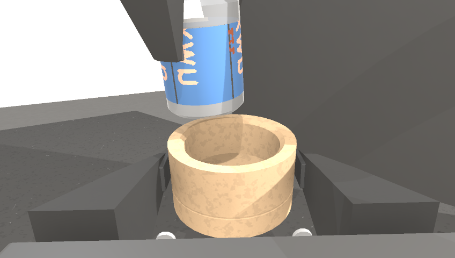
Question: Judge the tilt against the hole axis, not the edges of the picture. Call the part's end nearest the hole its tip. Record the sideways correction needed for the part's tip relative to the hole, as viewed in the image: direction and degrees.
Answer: Left, 3°

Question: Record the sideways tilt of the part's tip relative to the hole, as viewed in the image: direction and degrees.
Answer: Right, 3°

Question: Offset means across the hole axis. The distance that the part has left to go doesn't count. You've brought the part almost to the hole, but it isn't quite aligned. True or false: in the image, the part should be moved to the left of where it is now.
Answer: False

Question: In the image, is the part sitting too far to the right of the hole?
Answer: No

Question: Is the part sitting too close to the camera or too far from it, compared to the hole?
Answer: Too far
